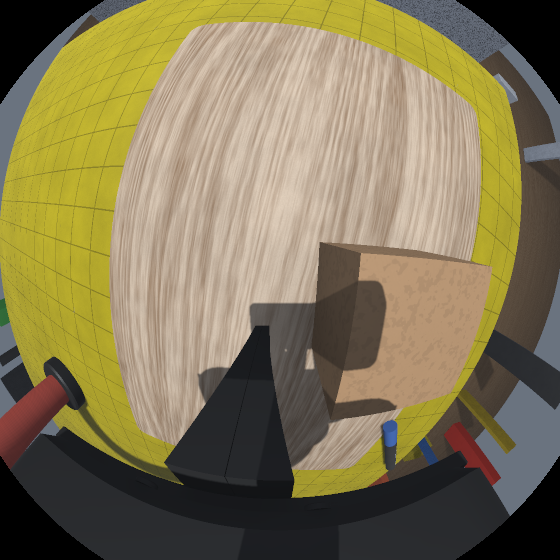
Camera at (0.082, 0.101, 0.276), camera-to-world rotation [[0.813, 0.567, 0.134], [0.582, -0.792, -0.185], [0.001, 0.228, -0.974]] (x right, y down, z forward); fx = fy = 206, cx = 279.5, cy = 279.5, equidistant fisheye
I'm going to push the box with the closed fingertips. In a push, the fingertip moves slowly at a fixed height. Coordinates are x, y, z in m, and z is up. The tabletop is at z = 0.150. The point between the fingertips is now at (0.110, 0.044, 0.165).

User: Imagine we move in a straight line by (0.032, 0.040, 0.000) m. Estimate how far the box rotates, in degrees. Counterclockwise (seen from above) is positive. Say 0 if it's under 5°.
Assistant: 0

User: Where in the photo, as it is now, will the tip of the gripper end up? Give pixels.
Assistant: (344, 316)

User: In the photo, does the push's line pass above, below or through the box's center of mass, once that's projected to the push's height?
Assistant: Through it

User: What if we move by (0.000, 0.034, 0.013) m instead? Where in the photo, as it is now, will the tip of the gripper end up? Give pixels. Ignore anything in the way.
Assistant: (299, 302)
